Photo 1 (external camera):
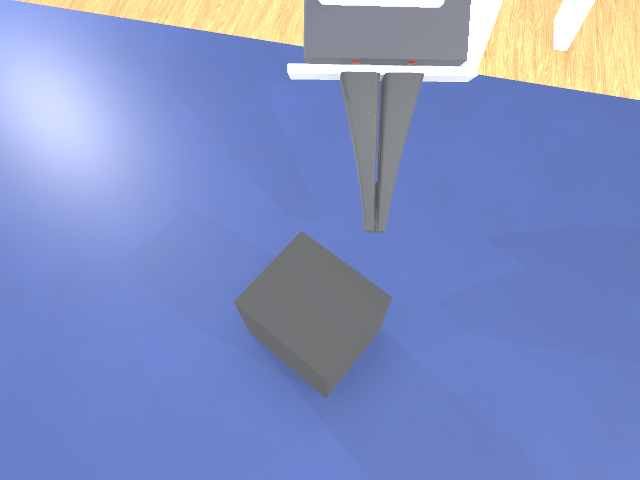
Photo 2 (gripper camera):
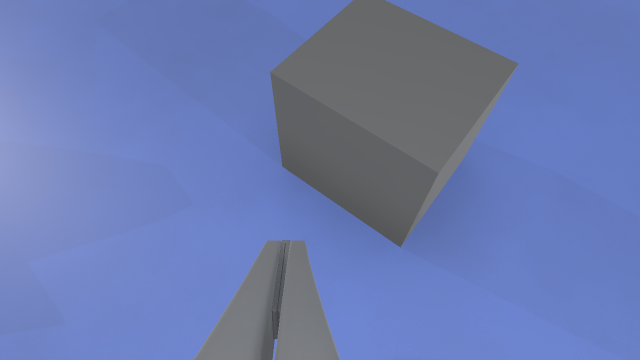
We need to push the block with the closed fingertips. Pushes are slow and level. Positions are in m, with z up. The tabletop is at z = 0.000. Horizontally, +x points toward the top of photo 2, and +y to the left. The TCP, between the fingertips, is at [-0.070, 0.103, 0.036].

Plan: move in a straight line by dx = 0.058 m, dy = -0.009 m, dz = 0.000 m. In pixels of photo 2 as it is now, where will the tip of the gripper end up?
[312, 120]

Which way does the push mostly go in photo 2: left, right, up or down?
up

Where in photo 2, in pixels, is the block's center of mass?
[383, 122]

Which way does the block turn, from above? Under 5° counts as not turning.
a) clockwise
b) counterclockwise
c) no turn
a
